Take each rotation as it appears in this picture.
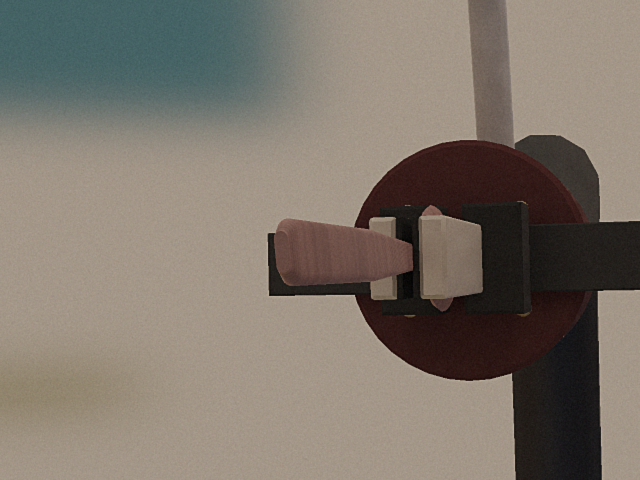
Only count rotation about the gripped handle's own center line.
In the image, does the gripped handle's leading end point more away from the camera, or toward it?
toward

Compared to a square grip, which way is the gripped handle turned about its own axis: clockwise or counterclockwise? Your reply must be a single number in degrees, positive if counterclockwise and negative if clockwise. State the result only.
+4.7
